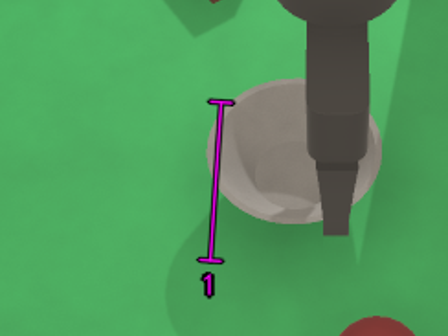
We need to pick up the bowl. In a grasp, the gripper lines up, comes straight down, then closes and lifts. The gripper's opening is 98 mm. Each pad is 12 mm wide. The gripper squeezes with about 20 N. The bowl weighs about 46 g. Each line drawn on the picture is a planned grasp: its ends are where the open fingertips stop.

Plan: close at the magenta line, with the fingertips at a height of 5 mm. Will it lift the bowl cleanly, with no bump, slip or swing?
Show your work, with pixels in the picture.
Open fingertips: (210, 260) and (221, 102)
Way in: clear.
The fingers overlap it by 23 mm from their tips.
They only catch its edge, so the first finger pushes it aside.
Answer: No.
